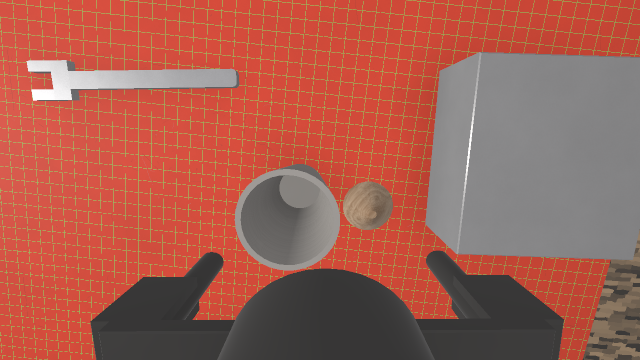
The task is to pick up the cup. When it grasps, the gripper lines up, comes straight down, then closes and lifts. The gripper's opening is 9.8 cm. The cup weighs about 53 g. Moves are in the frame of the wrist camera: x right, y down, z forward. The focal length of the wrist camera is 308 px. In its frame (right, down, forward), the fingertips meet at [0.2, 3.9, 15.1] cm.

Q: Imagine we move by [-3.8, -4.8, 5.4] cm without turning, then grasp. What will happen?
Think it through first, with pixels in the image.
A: Open fingertips: [192, 167] and [339, 166]
Their height above the table: 7.0 cm
Way in: clear.
The fingers overlap it by 3.0 cm from their tips.
They only catch its edge, so the first finger pushes it aside.
Answer: A finger catches its edge, and pushes it aside.

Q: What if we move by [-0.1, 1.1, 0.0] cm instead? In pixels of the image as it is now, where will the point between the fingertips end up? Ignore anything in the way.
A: [323, 282]

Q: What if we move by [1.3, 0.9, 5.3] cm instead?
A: [342, 252]

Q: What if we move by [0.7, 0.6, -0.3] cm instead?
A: [339, 272]

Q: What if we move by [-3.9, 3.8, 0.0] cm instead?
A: [244, 336]

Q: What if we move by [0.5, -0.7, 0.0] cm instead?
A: [334, 244]

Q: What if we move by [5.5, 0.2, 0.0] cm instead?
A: [436, 262]

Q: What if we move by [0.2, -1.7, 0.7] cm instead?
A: [327, 222]
